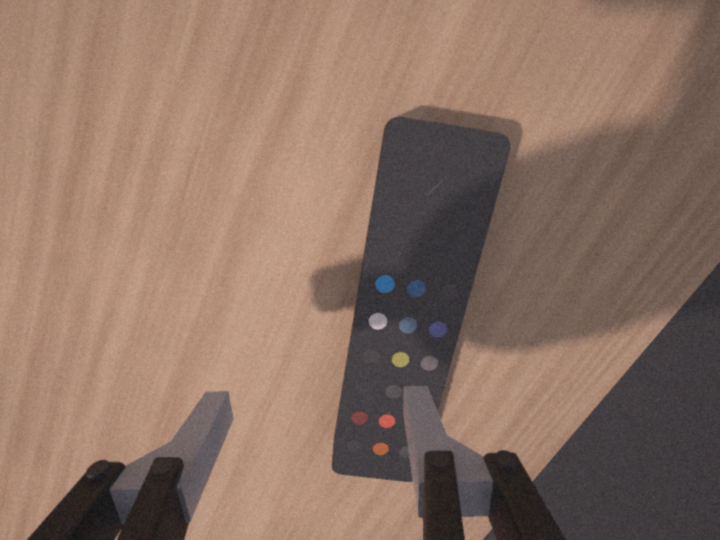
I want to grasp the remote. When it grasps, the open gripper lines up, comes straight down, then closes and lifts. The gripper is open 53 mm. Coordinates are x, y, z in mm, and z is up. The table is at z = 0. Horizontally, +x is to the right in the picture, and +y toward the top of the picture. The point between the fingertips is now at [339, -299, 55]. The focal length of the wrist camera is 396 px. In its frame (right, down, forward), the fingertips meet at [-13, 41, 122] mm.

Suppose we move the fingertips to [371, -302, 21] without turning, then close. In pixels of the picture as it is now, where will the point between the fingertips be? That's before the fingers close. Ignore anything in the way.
[406, 350]

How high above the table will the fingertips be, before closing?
21 mm

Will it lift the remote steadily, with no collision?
No.

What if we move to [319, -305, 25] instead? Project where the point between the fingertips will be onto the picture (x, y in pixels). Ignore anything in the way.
[272, 362]

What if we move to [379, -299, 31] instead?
[433, 357]

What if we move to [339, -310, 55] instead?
[318, 432]
